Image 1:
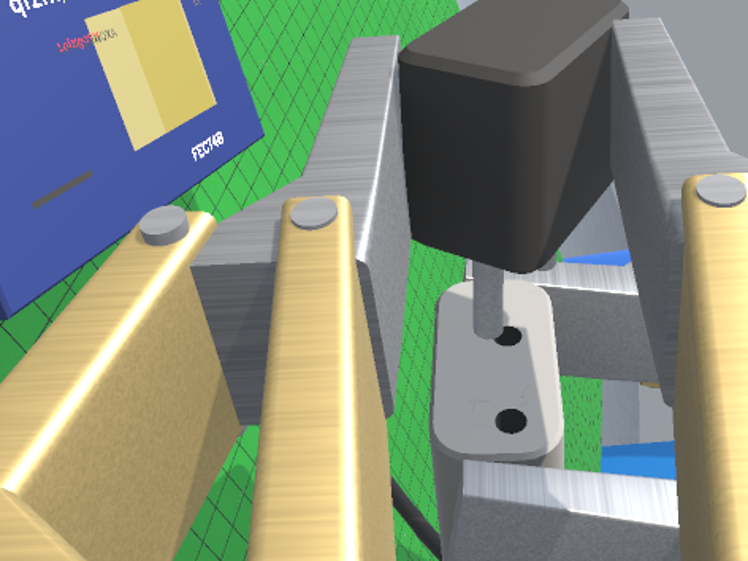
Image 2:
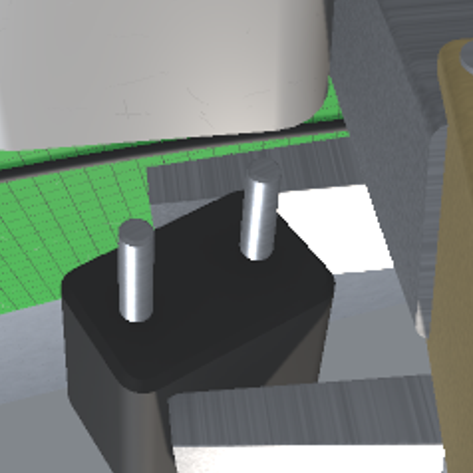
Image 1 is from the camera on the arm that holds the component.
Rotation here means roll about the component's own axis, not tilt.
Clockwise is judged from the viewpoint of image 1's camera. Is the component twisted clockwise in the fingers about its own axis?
yes
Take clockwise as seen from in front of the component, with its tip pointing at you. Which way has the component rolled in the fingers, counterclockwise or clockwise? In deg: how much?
28 degrees counterclockwise
